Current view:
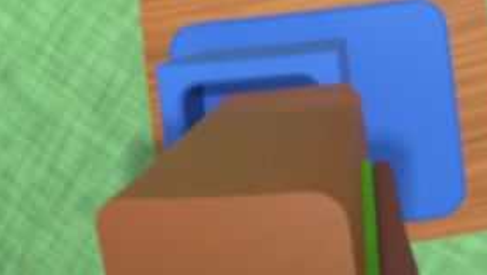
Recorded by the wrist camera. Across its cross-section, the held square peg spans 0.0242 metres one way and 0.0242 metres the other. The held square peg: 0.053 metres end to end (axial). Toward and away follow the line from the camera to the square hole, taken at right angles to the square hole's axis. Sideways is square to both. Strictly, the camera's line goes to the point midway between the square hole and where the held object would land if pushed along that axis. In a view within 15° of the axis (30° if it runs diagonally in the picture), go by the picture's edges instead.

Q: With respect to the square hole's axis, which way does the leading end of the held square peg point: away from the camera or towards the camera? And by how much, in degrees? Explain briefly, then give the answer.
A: If it were straight, the held square peg would be seen about 15° from end-on
It's seen about 18° from end-on
Its back end leans 18 - 15 = 3° away from the camera, so its leading end points towards the camera
=> 3 deg towards
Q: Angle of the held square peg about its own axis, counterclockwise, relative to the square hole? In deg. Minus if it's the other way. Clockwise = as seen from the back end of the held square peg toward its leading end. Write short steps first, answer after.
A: Across its leading end, its midline runs from [226, 161] to [368, 148]
Matched to the square hole, that would run from [226, 160] to [368, 149]
So it's rolled about 1° counterclockwise
=> 1
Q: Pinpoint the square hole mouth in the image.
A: [255, 149]
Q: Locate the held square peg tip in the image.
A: [296, 156]
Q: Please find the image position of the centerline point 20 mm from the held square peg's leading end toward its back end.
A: [279, 196]
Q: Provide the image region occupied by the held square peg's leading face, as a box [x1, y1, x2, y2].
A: [216, 80, 377, 223]
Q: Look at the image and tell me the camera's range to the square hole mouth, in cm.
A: 12.1 cm
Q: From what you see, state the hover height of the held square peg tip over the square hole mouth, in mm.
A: 3.0
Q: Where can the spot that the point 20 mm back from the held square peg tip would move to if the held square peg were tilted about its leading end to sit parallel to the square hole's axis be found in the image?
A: [281, 188]
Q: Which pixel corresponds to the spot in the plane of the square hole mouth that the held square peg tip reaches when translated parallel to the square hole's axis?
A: [298, 152]
